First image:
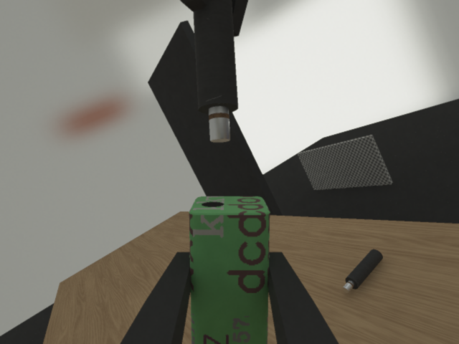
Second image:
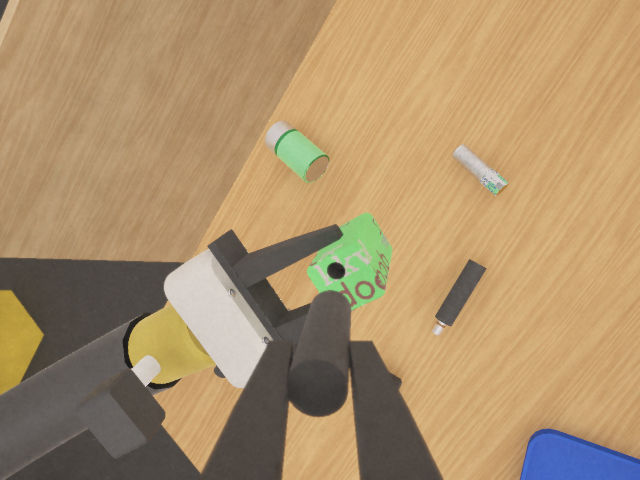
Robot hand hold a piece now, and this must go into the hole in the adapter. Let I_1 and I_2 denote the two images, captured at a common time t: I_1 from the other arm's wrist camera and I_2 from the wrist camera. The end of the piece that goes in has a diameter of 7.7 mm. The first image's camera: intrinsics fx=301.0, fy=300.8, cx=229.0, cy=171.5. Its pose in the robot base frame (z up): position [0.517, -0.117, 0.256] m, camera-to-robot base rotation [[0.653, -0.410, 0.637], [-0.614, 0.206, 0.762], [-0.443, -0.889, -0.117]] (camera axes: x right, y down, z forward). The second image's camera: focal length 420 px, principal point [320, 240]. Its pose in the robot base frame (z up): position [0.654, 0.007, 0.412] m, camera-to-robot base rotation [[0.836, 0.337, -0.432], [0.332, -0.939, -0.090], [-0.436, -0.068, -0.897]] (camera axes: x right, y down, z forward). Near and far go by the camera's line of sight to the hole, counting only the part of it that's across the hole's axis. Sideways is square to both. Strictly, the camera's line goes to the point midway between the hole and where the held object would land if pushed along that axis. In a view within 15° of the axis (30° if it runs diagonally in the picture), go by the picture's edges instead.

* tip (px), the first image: [220, 140]
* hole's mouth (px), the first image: [212, 204]
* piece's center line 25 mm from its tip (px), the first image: [216, 77]
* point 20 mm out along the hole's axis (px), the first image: [212, 152]
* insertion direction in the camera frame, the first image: [0.00, 0.99, 0.13]
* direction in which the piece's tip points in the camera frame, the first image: [0.06, 1.00, -0.07]
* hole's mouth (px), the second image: [336, 270]
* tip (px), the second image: [332, 299]
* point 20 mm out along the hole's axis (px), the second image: [327, 290]
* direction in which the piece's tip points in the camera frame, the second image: [0.09, -0.19, 0.98]
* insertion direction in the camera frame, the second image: [0.22, -0.33, 0.92]
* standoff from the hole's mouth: 24.5 mm
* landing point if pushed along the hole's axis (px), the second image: [343, 274]
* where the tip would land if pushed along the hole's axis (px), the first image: [220, 203]
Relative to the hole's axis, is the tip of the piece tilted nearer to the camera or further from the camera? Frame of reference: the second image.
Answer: further
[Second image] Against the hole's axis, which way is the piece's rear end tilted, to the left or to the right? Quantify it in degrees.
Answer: 4 deg right
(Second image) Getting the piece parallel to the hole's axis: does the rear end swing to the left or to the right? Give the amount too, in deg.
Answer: 4 deg left
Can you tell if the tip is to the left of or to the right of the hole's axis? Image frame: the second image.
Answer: right
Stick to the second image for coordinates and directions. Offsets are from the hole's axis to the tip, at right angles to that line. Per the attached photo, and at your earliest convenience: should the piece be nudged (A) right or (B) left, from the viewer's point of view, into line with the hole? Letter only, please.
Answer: B
